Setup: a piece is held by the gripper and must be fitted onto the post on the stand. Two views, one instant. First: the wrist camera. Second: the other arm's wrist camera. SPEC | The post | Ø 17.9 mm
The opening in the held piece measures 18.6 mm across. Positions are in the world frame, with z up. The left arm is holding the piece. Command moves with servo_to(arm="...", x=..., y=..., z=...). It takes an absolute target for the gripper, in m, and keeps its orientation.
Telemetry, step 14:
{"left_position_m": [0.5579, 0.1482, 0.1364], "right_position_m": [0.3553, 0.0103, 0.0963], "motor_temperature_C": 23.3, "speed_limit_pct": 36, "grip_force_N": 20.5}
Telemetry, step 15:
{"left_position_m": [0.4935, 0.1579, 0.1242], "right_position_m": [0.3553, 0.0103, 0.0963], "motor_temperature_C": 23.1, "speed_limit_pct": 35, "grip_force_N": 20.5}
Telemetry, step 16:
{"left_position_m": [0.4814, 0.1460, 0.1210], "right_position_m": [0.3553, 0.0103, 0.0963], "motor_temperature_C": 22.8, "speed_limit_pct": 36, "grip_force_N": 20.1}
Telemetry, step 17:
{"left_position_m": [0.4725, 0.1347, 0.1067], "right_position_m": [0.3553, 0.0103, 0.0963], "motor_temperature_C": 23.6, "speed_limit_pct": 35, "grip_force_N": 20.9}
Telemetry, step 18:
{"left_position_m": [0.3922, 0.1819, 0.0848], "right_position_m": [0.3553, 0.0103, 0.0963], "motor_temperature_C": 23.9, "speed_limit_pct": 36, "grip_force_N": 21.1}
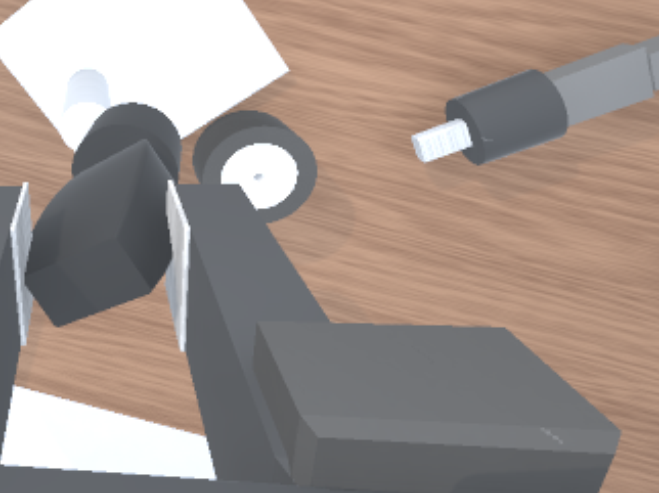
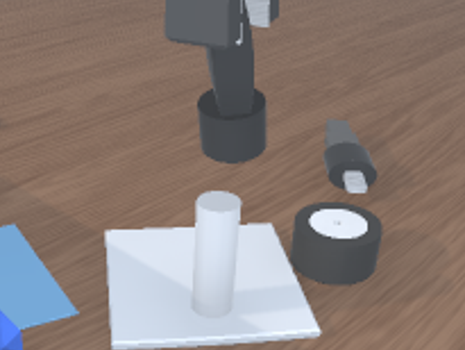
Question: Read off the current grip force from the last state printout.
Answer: 21.1 N
